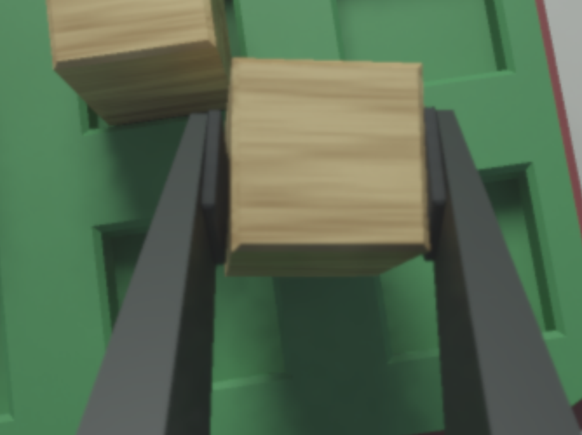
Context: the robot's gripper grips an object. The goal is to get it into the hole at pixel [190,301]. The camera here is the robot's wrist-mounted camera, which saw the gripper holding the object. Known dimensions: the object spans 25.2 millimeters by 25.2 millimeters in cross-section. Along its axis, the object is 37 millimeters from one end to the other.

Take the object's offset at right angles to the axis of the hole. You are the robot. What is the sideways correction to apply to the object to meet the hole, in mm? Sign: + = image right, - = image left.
-19.7 mm
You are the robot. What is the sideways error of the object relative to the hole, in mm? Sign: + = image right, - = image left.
+19.7 mm
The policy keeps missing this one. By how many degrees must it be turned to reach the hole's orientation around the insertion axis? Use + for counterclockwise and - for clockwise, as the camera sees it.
8°
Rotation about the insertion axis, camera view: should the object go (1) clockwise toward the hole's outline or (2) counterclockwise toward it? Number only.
2
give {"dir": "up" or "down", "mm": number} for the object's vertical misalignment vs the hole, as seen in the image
{"dir": "up", "mm": 16.1}
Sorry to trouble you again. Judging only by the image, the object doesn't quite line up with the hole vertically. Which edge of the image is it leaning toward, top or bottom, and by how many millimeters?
Top, 16.1 mm
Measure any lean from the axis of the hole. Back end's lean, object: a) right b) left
a
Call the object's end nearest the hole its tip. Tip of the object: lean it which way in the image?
Right
